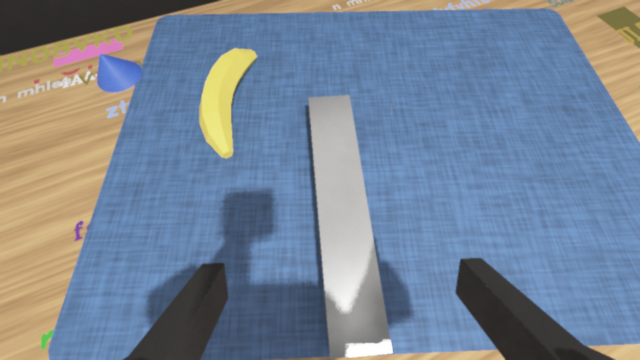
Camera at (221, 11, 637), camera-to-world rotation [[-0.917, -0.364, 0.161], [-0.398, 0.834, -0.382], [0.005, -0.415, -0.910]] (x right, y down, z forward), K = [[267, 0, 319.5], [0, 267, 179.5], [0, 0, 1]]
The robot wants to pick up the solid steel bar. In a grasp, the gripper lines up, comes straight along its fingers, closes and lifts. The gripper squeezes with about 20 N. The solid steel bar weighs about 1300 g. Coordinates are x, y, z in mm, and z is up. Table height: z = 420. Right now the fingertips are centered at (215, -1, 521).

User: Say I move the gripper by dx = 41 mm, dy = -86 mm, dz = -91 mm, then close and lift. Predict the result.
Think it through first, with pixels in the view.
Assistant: Open fingertips: (271, 171) and (381, 169)
Their height above the table: 10 mm
Way in: clear.
The fingers overlap it by 21 mm from their tips.
Width at the pads: 41 mm
Once gripped, the pads press on it about 5° from head-on.
Weight: about 1300 g
Center of mass: (341, 203)
That's more twist than the pads can resist.
Answer: It swings in the fingers, since they grip too far from its center of mass.

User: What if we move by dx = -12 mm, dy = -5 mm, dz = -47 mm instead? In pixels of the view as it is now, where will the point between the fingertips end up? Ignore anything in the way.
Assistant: (358, 285)

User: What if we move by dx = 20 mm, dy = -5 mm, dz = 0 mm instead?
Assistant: (304, 247)

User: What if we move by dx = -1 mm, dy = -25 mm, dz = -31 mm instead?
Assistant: (356, 239)

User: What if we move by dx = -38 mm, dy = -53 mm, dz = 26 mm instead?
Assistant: (493, 177)
